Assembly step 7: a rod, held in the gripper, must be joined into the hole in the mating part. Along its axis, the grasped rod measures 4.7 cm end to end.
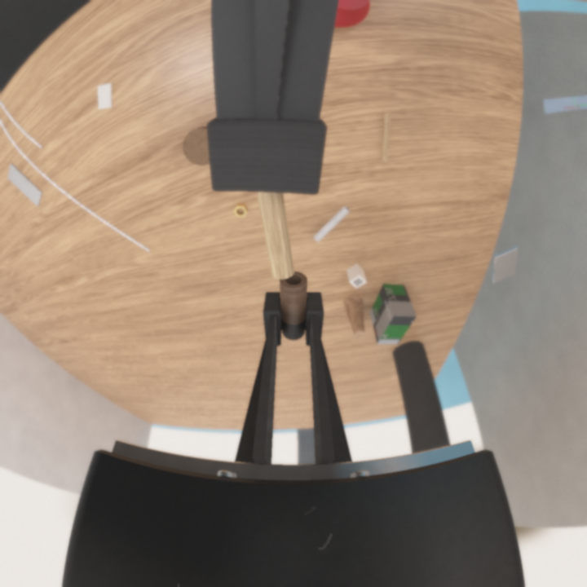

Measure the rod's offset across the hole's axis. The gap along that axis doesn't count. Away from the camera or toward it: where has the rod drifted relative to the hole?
Toward it
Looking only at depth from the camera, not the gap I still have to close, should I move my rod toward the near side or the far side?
Toward the far side.
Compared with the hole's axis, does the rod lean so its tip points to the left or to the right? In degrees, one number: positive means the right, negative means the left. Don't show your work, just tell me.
7
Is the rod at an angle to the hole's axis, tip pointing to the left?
No
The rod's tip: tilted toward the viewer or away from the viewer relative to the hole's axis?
Toward
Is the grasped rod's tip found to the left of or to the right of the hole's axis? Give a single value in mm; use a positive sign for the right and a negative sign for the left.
-3.3
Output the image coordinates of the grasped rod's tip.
[283, 273]
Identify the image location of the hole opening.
[293, 279]
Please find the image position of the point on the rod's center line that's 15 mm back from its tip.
[274, 219]
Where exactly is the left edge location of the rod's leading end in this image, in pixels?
[271, 274]
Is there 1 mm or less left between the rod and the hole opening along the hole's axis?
No
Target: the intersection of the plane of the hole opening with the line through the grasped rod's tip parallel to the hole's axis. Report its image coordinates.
[285, 330]
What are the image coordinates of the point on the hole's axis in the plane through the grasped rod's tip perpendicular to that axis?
[293, 225]
